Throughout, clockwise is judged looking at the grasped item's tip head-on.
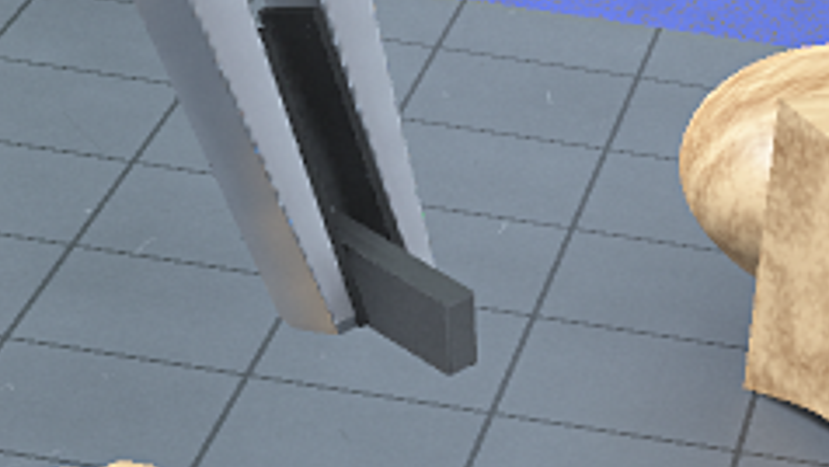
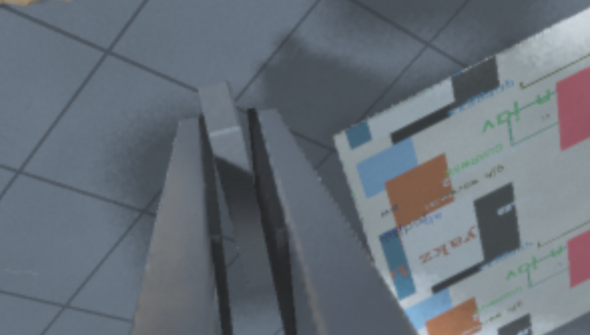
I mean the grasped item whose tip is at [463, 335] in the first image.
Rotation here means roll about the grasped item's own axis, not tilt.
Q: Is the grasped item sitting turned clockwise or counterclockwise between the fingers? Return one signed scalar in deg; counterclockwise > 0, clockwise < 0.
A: -5

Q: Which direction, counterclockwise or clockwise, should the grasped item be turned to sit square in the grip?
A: counterclockwise
